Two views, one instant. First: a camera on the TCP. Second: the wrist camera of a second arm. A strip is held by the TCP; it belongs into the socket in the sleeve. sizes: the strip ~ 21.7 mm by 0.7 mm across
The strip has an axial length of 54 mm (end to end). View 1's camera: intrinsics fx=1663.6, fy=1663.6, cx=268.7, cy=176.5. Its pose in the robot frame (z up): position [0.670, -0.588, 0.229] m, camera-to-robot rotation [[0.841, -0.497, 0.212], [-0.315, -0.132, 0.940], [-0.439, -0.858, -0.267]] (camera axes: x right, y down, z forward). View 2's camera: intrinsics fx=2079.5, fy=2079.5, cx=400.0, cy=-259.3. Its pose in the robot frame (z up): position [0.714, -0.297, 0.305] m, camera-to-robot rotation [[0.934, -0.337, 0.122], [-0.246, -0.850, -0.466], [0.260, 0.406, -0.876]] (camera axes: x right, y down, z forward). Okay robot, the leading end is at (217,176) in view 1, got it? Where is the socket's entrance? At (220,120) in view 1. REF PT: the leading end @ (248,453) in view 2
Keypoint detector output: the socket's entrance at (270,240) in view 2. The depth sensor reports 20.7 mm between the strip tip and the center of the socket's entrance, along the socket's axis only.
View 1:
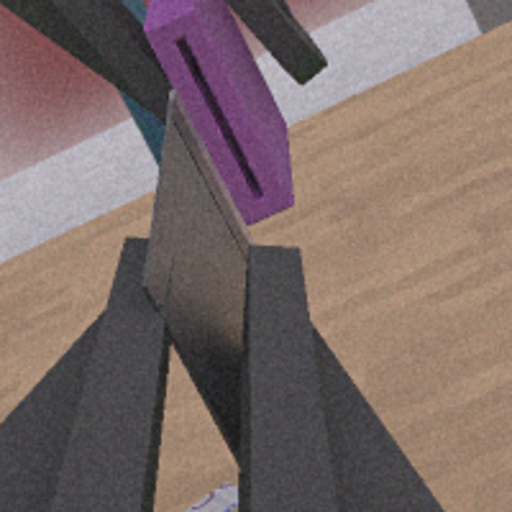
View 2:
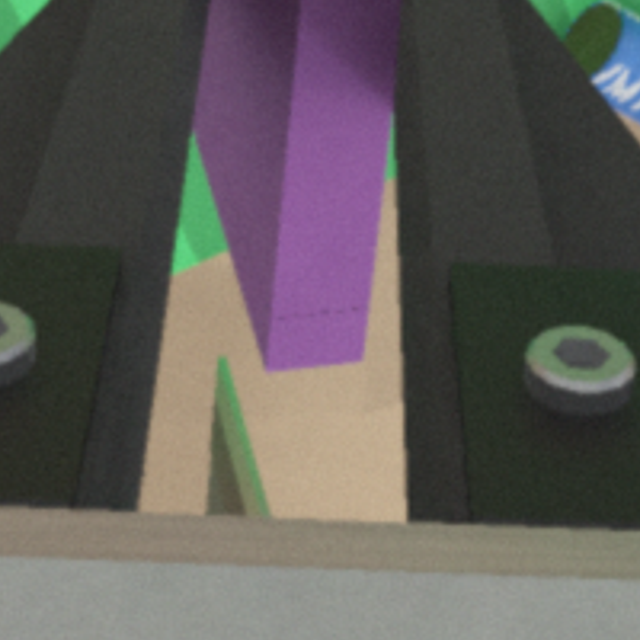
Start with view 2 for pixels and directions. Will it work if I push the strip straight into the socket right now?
Yes. It's lined up and straight, so push it straight in.
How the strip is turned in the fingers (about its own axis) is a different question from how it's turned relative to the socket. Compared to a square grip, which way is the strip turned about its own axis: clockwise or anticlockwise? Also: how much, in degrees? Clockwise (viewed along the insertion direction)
29.4° anticlockwise
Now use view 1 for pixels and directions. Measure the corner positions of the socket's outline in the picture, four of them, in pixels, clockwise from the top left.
(174,41), (183,37), (264,196), (255,200)
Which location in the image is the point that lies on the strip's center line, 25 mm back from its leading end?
(213,262)
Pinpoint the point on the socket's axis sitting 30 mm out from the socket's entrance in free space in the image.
(217,204)
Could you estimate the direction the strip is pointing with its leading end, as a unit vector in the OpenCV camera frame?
[-0.01, -0.33, 0.95]
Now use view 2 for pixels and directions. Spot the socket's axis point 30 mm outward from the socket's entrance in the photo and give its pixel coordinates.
(242,541)
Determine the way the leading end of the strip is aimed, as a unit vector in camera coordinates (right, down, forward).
[0.11, -0.90, -0.42]
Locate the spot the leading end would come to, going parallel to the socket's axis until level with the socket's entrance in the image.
(268,240)
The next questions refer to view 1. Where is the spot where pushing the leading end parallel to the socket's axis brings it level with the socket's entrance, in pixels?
(219,120)
